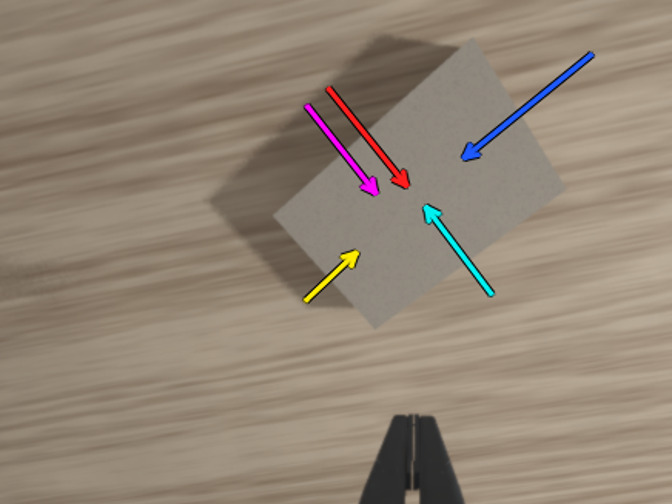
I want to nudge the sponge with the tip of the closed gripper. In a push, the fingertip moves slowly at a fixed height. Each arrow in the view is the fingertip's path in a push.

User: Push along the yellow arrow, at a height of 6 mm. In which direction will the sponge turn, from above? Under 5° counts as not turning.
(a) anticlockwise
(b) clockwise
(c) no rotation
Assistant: c
